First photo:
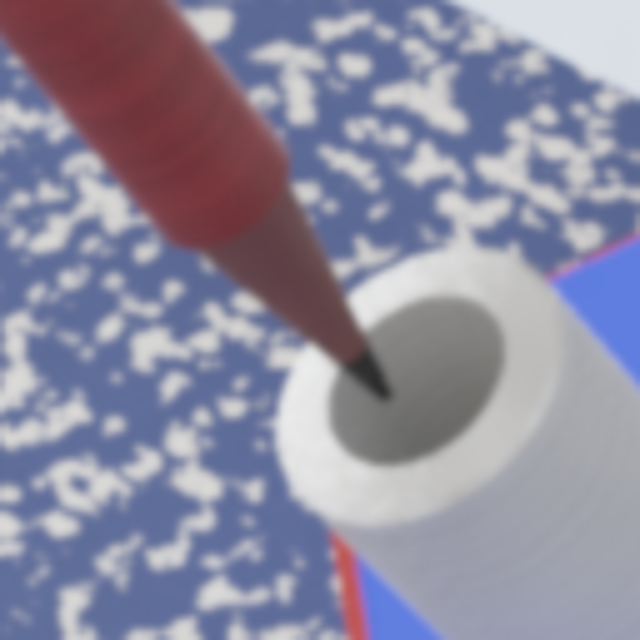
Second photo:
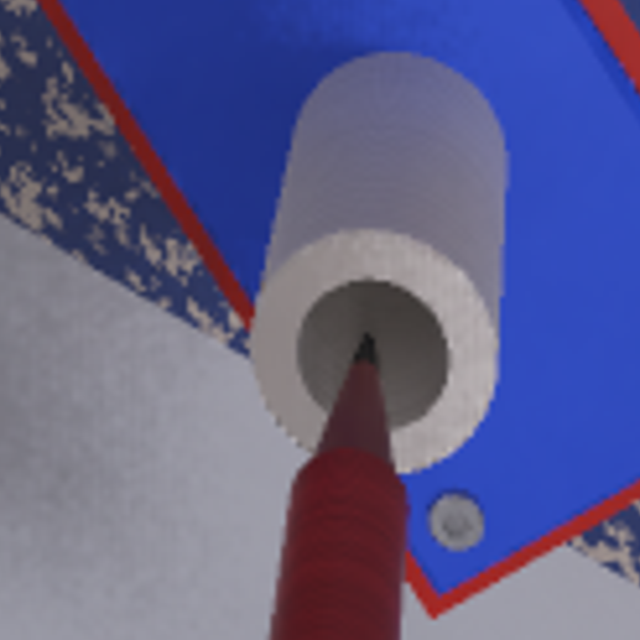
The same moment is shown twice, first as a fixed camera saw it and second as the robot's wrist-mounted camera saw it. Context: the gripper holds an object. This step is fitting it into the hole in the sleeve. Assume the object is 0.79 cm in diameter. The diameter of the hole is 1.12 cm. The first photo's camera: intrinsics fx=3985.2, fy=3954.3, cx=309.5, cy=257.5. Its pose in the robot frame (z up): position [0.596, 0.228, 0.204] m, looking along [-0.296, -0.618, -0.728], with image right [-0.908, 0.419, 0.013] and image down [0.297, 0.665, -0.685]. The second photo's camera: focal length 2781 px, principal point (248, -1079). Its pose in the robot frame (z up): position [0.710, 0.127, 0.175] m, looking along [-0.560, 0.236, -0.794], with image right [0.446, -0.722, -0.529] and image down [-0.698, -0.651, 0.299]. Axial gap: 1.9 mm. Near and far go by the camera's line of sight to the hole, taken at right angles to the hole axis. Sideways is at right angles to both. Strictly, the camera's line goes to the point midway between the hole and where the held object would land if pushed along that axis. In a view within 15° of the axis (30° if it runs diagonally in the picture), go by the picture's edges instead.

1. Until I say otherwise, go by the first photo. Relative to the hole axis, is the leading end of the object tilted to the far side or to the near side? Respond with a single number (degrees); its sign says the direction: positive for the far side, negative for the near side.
-3
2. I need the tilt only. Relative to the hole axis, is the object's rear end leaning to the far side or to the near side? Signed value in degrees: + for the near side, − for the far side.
-3
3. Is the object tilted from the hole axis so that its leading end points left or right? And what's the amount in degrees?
4 degrees left
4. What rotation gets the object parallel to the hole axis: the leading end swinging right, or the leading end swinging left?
Right
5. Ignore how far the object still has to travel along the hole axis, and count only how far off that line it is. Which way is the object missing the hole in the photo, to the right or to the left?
It's missing it to the left.
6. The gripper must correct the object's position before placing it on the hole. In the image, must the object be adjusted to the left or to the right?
To the right
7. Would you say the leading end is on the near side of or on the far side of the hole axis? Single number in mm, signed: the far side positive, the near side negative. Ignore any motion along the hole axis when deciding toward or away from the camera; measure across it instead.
-1.4
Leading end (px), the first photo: (386, 396)
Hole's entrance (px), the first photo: (415, 379)
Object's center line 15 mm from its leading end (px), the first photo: (251, 226)
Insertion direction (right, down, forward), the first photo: [0.50, 0.55, 0.67]
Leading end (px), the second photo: (368, 338)
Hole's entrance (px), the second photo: (372, 355)
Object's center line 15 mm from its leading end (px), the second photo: (352, 474)
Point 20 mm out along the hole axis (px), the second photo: (351, 517)
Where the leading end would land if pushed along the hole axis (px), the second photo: (369, 325)
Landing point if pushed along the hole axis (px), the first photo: (403, 414)
